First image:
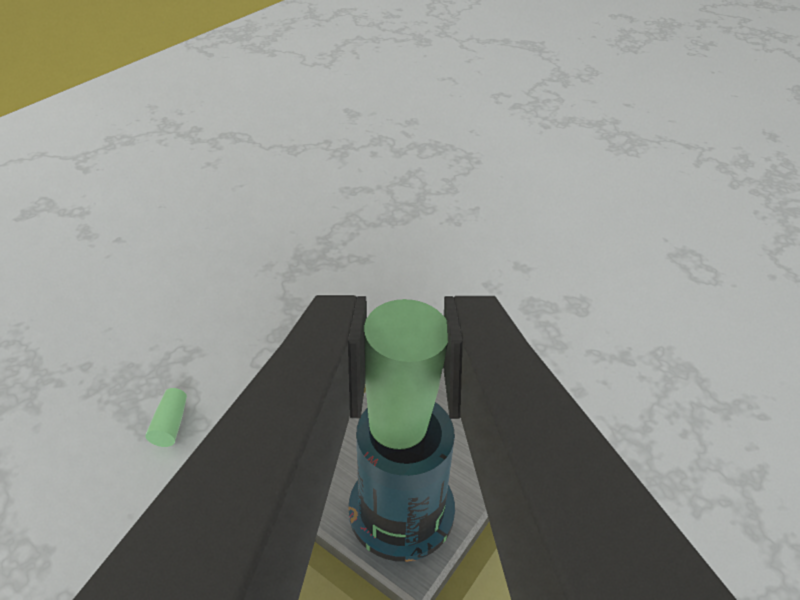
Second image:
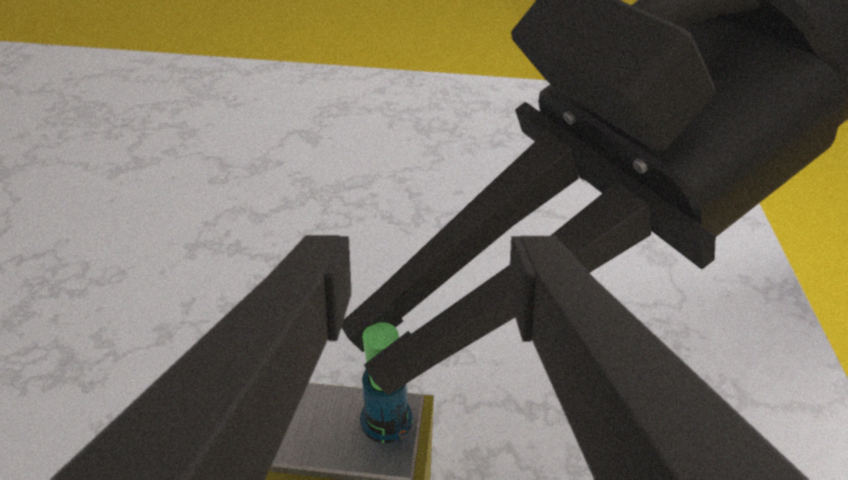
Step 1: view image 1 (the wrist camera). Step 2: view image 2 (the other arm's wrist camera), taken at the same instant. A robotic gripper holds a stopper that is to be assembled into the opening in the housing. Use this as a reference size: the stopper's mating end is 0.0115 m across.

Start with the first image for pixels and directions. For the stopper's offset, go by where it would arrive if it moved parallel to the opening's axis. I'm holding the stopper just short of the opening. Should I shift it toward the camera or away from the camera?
I should shift it toward the camera.
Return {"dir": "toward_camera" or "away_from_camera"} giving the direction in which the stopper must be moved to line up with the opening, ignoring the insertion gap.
{"dir": "toward_camera"}
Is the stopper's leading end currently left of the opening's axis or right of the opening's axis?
left
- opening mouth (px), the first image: [405, 432]
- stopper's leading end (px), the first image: [398, 424]
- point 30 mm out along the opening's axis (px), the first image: [411, 305]
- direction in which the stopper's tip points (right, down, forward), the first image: [-0.06, 0.71, 0.70]
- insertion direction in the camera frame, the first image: [-0.02, 0.71, 0.70]
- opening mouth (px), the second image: [384, 378]
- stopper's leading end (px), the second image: [383, 379]
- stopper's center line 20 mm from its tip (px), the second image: [381, 342]
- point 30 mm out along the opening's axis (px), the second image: [381, 322]
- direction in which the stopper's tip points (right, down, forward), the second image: [0.00, 0.79, 0.61]
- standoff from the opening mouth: 1 mm
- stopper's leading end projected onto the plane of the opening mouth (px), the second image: [384, 381]
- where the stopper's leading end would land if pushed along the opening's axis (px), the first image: [398, 427]
